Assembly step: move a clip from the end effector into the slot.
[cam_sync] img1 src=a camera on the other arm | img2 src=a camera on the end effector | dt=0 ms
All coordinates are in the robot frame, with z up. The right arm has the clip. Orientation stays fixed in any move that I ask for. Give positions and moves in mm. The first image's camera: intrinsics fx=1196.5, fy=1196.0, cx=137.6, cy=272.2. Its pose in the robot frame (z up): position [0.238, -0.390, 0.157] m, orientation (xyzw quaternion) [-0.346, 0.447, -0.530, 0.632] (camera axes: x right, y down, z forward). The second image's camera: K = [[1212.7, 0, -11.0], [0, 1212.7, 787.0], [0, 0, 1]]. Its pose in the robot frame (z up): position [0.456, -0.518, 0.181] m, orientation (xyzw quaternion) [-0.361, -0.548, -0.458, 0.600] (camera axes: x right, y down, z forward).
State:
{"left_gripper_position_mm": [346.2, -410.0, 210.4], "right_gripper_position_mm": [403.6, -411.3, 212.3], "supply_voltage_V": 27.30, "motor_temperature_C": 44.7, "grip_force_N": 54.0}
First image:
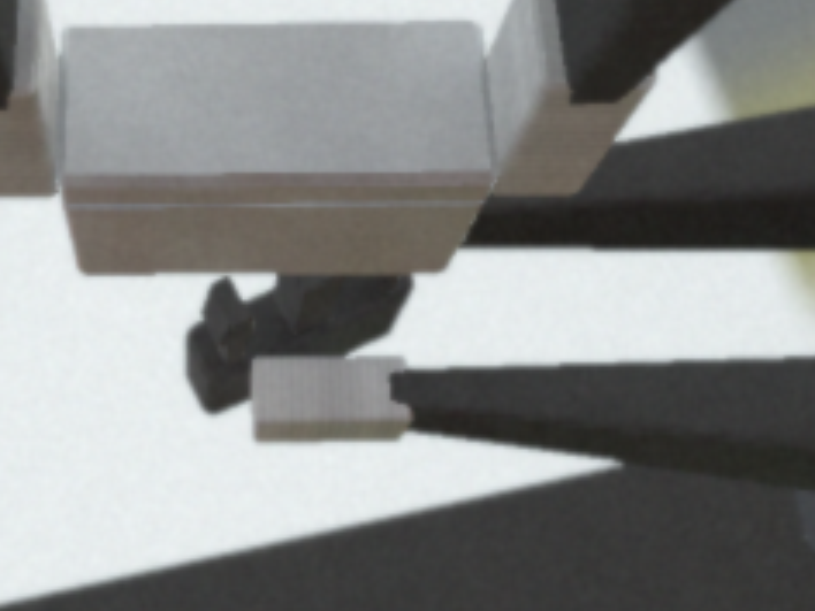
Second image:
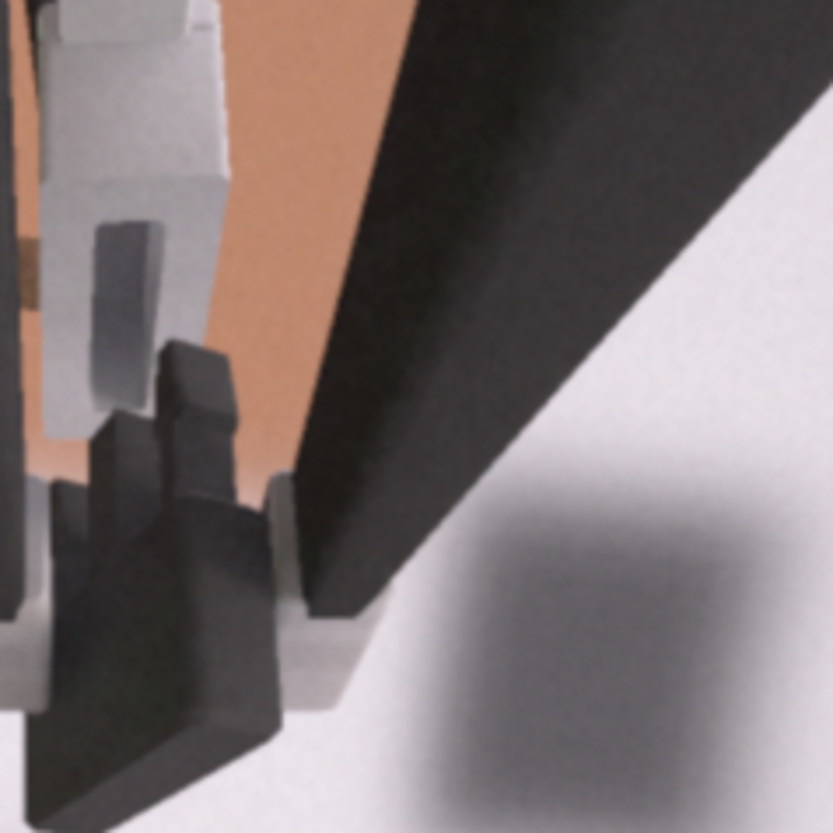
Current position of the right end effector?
[403.6, -411.3, 212.3]
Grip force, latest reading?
54.0 N
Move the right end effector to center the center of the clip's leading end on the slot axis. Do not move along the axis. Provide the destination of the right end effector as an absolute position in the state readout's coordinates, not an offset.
[403.6, -403.5, 214.1]
